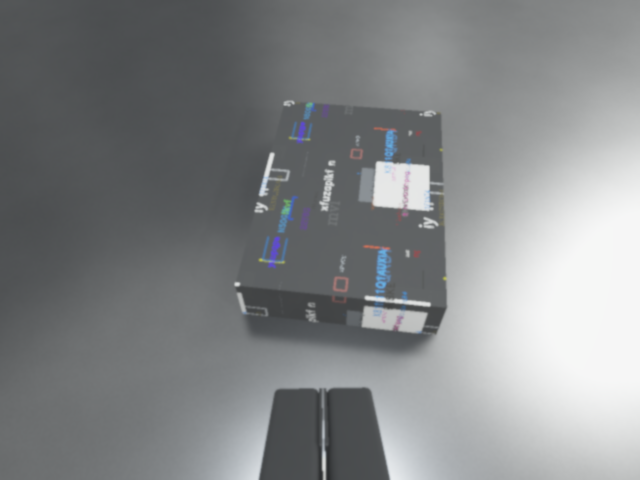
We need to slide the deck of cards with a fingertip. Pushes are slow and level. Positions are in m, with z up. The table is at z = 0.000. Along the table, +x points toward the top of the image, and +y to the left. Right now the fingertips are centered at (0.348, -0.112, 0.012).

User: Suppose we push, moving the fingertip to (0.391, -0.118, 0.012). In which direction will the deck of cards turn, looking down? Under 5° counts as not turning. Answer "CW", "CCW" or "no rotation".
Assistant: no rotation
